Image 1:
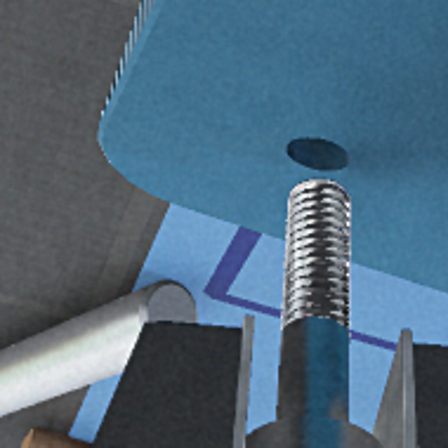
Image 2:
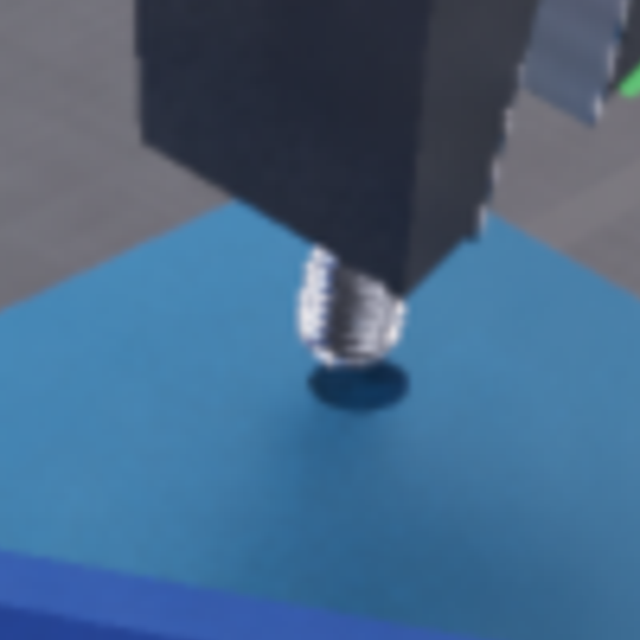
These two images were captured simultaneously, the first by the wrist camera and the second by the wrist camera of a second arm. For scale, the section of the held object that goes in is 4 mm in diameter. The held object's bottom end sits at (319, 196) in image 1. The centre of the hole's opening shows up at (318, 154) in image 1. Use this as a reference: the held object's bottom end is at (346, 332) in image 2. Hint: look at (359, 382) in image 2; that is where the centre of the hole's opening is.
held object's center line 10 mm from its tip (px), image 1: (314, 351)
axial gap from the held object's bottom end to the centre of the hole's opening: 2.5 mm
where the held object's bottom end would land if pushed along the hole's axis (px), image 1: (326, 159)
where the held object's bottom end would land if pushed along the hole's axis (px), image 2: (342, 386)

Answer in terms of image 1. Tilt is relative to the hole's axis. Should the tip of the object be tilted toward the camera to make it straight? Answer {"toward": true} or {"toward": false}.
{"toward": true}

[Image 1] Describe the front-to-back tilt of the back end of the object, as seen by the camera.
Leaning toward the camera

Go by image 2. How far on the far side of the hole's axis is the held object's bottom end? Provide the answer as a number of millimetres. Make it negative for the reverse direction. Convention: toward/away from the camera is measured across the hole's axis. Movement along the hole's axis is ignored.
-0.3
